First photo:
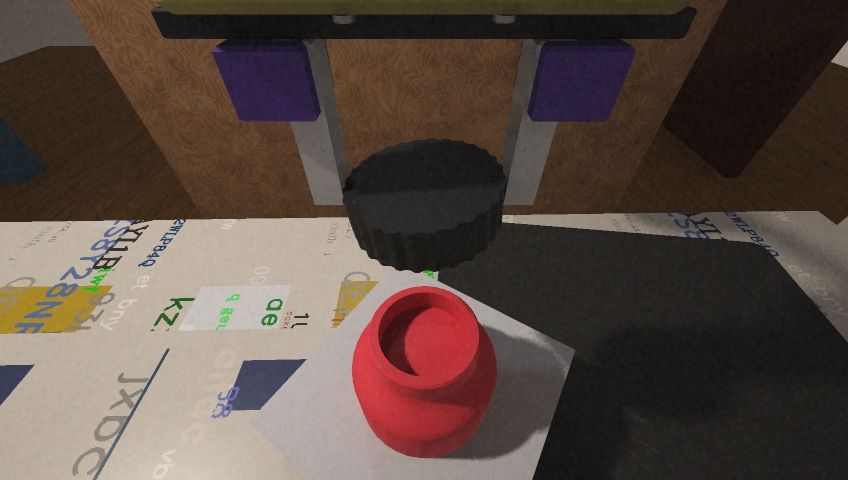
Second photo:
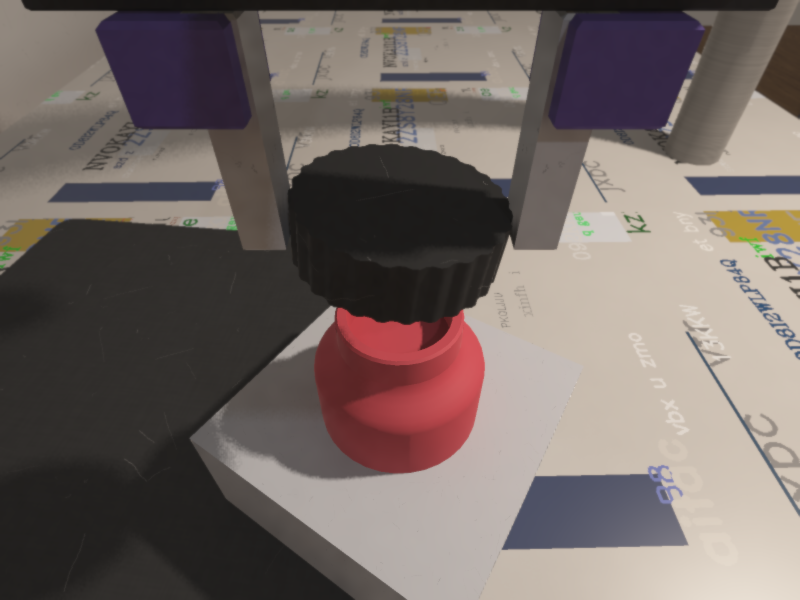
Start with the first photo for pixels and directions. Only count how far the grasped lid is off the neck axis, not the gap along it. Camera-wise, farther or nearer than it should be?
Farther

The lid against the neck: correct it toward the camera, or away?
toward the camera

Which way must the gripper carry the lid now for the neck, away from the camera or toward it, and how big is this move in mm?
Toward the camera, 20.6 mm.

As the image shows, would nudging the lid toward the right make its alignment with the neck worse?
Yes

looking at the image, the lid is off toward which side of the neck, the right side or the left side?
the right side

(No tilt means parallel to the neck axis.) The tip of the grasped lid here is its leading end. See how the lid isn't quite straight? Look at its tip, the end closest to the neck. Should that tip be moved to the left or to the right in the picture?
Left
